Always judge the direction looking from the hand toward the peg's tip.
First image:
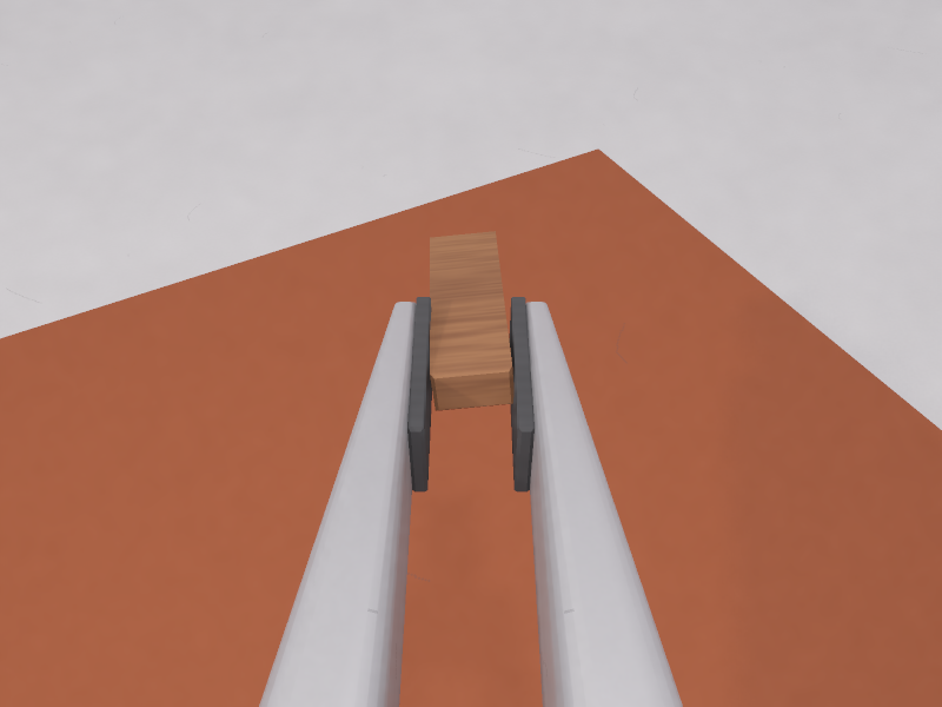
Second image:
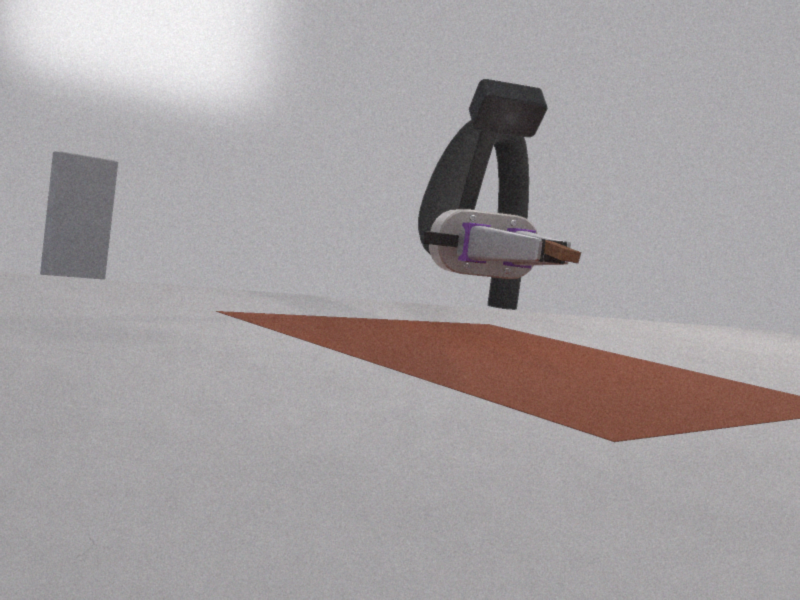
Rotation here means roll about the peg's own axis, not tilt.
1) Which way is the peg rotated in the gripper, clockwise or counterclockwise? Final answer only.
counterclockwise
